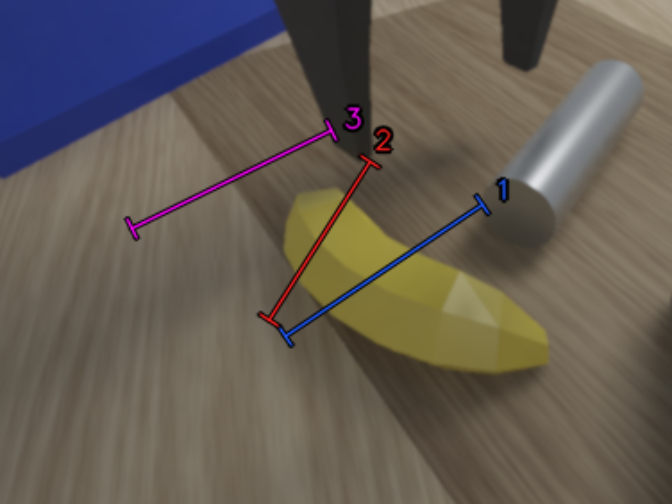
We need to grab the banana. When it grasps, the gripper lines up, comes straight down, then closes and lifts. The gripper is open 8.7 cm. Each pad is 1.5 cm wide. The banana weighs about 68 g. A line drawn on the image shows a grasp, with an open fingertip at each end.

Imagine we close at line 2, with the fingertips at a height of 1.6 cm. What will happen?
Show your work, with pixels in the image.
Open fingertips: [269, 320] and [370, 161]
Way in: clear.
The fingers overlap it by 1.4 cm from their tips.
They meet a corner or a slope.
That's too steep for friction to hold.
Answer: It slips out of the fingers as they lift.
